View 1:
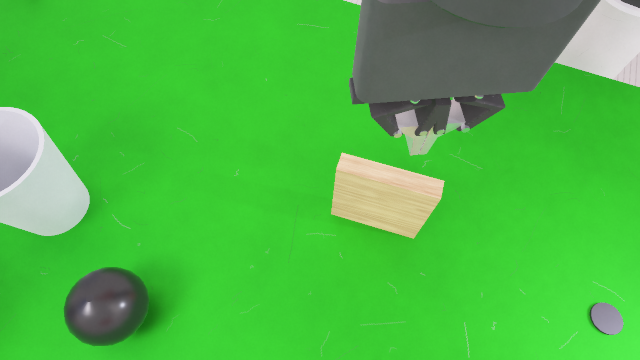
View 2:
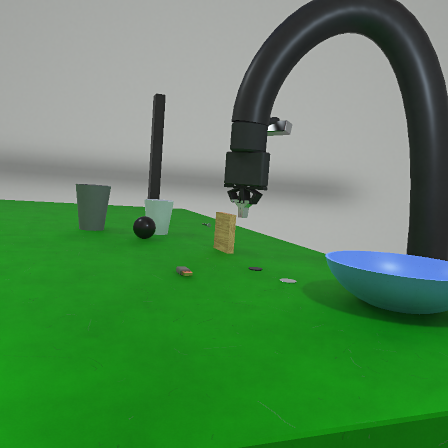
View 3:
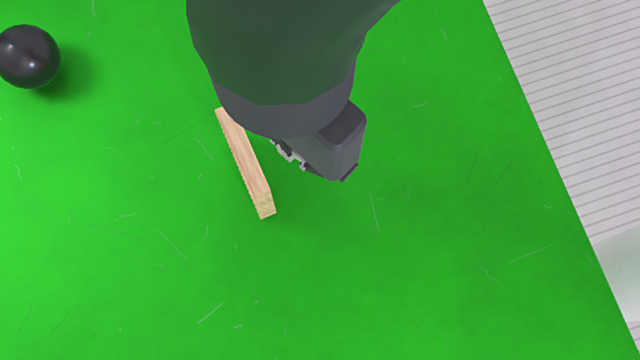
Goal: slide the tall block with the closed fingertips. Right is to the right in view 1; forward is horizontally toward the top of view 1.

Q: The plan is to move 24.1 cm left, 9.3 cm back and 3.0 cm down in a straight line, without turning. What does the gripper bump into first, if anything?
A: The tall block
